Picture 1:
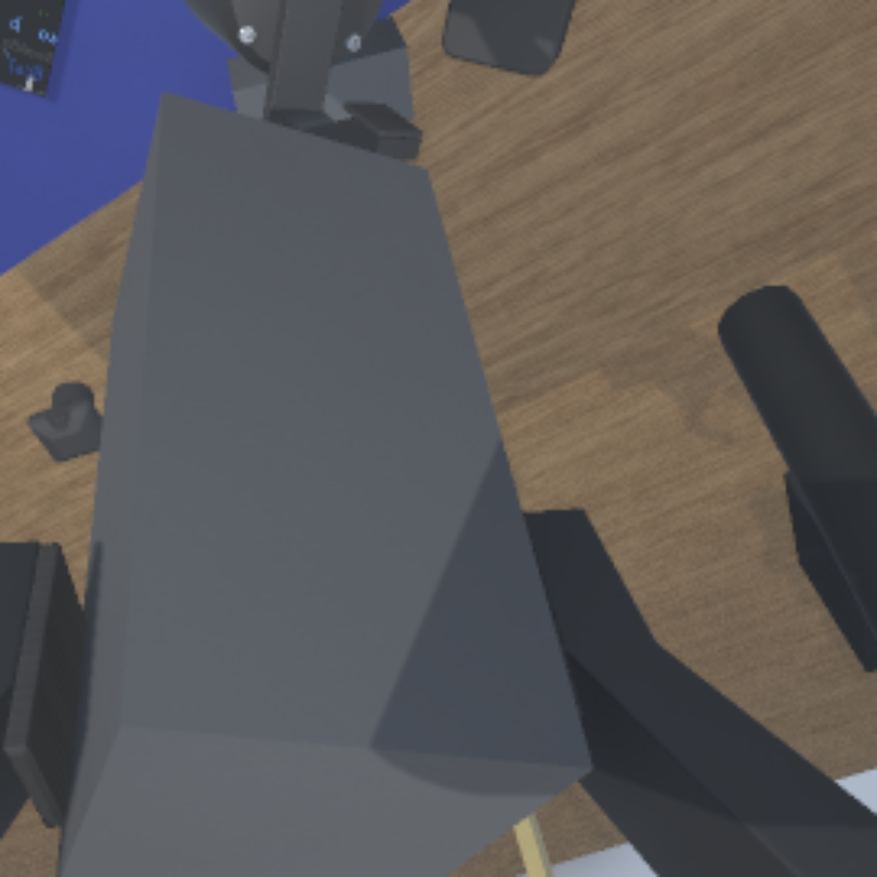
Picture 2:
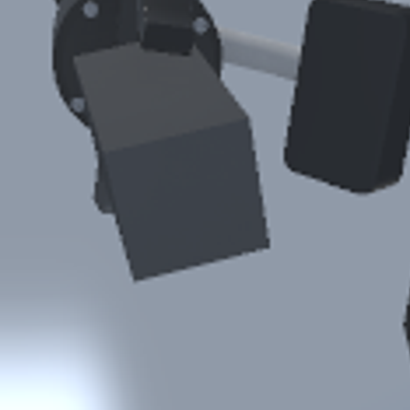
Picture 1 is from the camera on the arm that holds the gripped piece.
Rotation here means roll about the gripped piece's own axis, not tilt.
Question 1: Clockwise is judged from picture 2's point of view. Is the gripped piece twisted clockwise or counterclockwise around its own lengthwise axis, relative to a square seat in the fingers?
counterclockwise
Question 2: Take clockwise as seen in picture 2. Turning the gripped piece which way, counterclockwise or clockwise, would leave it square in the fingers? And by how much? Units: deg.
20° clockwise
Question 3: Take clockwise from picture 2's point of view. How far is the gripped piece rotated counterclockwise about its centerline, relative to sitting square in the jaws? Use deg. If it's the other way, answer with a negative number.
20
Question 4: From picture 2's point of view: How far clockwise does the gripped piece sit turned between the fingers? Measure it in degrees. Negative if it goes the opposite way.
-20
